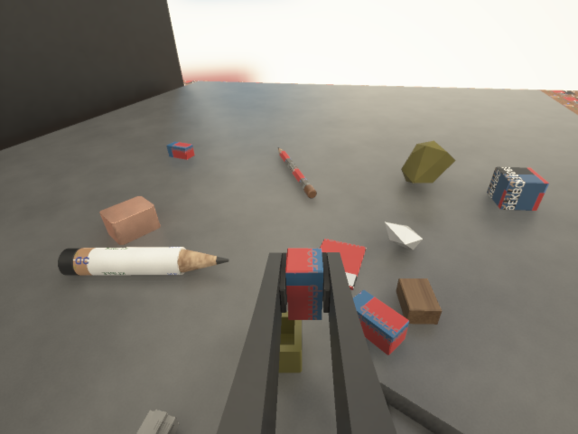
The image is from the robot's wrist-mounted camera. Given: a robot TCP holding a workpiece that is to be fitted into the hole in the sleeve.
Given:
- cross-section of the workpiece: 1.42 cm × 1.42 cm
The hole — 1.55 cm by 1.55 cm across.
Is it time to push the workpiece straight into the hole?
No. Move the workpiece 12.7 mm left and 0.8 mm to the far side. Then push it straight in.
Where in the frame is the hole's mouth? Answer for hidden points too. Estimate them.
(278, 330)
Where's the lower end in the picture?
(304, 307)
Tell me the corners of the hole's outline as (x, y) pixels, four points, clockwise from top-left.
(263, 316), (294, 317), (294, 345), (260, 344)
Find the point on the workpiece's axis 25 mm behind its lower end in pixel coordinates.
(304, 265)
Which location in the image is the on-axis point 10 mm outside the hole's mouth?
(277, 316)
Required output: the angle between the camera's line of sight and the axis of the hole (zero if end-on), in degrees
37 degrees
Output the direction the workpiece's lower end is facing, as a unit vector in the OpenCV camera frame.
[0.04, 0.83, 0.55]
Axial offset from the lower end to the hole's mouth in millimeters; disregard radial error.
15.8 mm
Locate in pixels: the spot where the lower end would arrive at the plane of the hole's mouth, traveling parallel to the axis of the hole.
(305, 330)
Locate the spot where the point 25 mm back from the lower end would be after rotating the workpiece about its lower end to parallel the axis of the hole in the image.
(304, 265)
